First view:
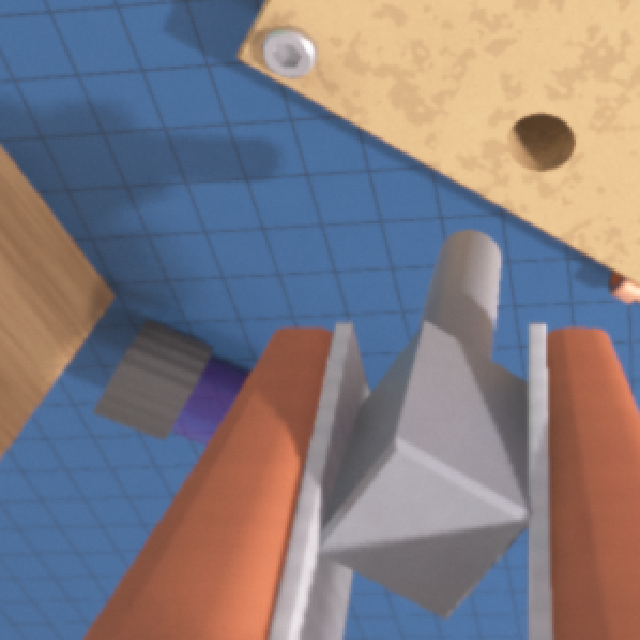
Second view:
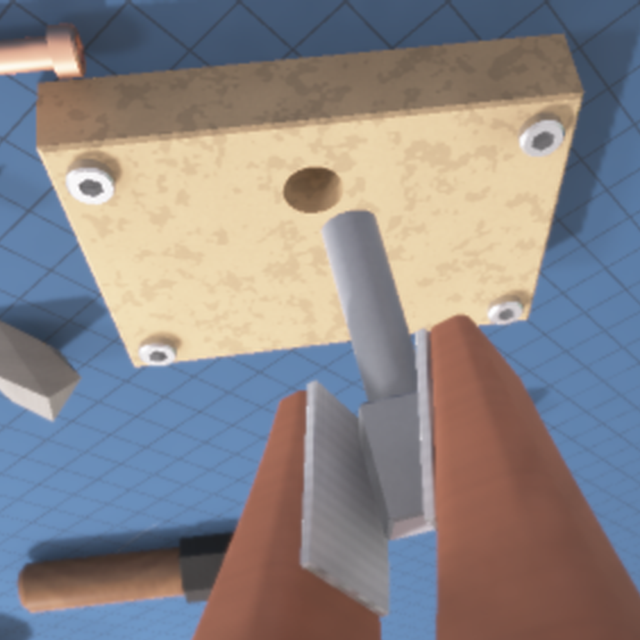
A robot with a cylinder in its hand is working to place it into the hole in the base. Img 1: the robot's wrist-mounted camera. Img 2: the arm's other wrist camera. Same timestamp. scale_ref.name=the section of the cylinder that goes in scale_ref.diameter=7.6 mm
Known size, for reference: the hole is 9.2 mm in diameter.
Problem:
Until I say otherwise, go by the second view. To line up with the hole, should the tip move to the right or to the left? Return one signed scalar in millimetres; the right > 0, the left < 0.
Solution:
-4.1
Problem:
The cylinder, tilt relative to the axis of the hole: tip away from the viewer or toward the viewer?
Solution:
Toward
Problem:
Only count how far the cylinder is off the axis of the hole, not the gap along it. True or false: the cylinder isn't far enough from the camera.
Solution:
True
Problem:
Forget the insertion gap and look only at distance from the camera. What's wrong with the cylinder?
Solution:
Too close to the camera.
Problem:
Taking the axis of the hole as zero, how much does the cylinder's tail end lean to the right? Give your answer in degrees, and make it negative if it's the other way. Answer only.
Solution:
+6
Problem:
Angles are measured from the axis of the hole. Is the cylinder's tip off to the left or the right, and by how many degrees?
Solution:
The left, 6°
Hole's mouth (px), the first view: (541, 142)
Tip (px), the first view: (469, 258)
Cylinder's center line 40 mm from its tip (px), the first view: (423, 523)
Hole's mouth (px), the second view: (313, 190)
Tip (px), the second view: (349, 226)
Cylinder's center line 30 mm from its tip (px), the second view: (408, 437)
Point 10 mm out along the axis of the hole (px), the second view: (321, 242)
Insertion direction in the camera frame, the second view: [-0.16, -0.90, 0.40]
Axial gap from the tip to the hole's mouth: 16.7 mm
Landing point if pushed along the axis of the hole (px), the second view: (333, 135)
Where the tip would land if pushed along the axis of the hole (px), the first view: (480, 180)
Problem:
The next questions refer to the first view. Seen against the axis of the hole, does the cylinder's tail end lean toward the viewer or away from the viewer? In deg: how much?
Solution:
Toward, 13°
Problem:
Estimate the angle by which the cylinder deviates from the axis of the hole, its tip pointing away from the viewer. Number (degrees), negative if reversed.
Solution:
+13
